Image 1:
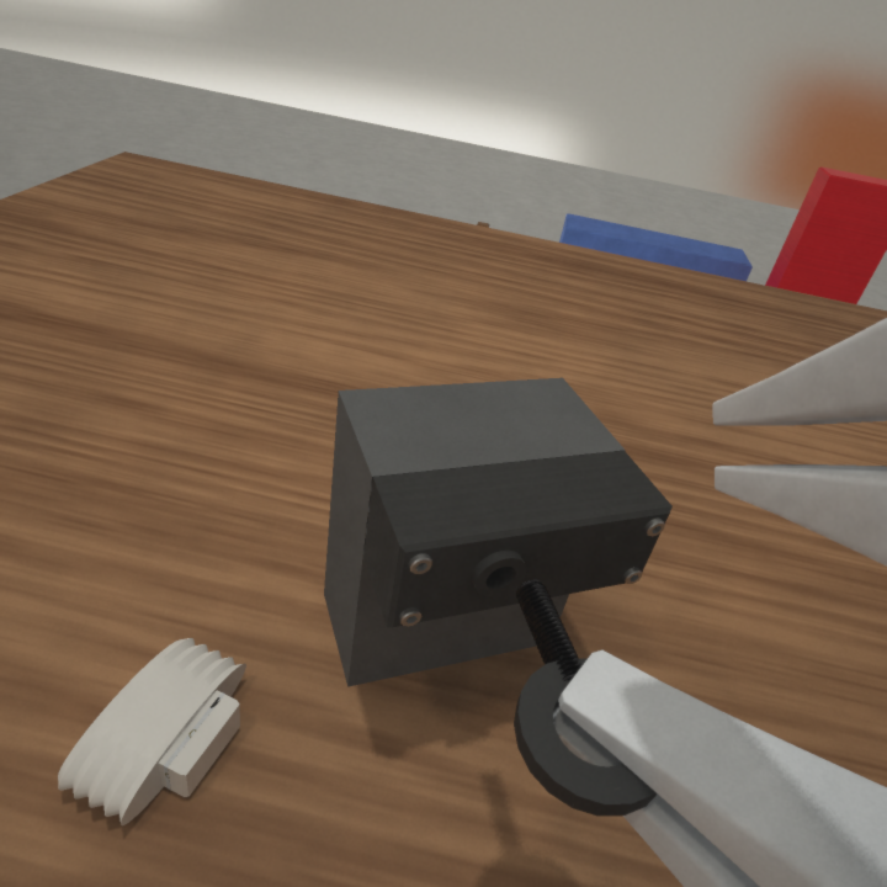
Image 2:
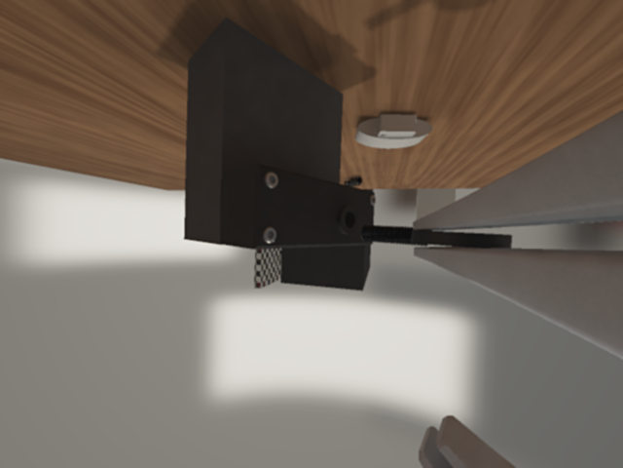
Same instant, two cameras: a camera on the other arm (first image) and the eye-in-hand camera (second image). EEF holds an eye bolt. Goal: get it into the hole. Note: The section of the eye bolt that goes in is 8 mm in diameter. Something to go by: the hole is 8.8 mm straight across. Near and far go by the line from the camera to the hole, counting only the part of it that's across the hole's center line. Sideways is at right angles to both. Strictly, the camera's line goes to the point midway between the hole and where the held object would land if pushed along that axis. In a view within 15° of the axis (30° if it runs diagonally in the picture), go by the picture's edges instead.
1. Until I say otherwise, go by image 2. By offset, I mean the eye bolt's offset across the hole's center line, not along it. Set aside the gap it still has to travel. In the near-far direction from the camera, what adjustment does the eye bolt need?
Move it farther from the camera.

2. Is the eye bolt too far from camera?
No

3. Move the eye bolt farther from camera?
Yes

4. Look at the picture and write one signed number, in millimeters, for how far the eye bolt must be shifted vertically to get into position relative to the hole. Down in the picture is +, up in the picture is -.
-6.4 mm

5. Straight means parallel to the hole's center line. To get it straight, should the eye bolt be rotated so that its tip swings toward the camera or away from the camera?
Away from the camera

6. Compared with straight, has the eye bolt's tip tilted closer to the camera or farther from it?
Closer to the camera.
